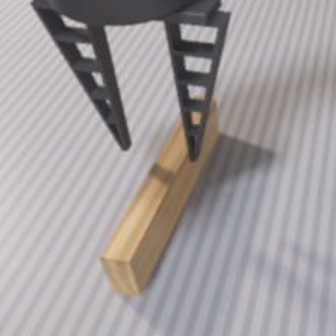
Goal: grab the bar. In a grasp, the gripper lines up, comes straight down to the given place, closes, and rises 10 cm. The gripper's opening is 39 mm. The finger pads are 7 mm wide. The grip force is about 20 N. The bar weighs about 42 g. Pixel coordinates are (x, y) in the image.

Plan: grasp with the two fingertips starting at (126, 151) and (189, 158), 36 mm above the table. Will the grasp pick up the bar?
No.
